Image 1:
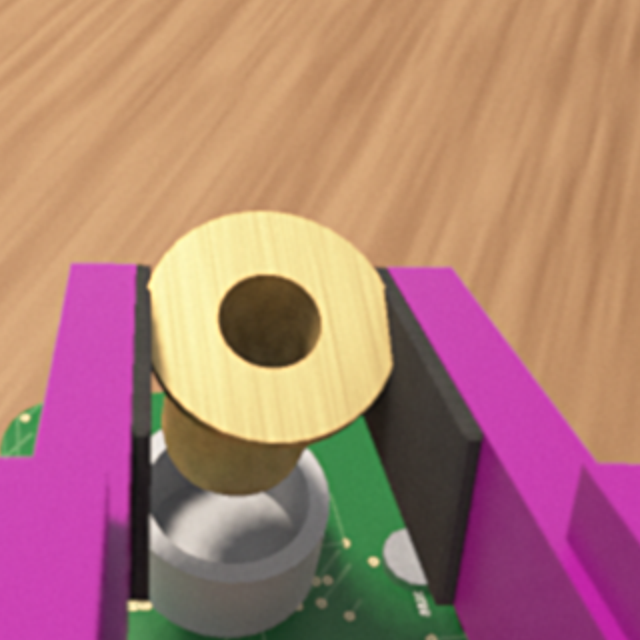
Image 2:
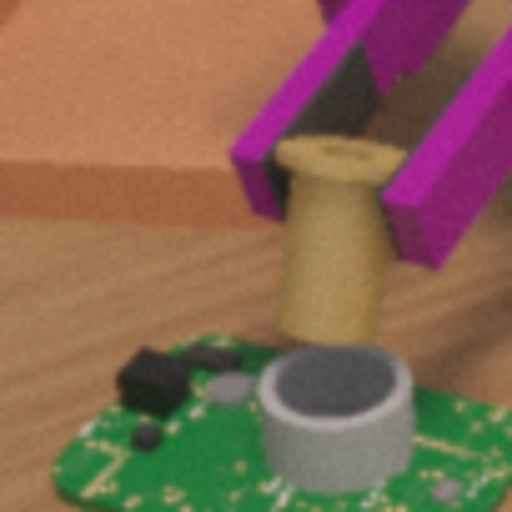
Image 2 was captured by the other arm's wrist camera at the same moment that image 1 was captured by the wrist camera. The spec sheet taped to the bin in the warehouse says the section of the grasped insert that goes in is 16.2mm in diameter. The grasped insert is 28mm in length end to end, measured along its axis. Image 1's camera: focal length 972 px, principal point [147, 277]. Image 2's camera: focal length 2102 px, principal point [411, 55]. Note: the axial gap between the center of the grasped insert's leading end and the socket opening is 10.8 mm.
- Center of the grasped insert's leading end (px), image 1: [233, 425]
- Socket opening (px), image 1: [227, 491]
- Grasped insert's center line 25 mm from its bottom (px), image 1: [264, 334]
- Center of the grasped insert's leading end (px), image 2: [326, 328]
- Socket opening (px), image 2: [335, 383]
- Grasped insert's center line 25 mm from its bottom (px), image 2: [346, 171]
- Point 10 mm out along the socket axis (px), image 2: [331, 330]
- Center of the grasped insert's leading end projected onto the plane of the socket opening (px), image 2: [330, 387]
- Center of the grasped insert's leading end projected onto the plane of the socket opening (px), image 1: [227, 483]
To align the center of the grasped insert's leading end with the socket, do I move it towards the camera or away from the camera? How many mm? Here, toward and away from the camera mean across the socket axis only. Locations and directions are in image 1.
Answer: Towards, 1.1 mm
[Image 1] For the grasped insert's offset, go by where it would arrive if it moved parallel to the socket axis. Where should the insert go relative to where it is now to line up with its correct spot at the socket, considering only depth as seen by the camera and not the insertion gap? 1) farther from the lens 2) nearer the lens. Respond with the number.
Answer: 2
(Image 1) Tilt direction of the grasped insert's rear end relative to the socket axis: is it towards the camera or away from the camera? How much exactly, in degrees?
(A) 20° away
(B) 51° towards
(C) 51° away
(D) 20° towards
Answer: D
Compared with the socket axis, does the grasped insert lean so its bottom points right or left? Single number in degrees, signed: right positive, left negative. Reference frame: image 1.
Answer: -4
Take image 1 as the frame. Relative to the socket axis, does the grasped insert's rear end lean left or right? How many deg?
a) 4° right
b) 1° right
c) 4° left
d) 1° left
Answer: a
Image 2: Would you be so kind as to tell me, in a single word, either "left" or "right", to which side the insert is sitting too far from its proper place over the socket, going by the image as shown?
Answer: left
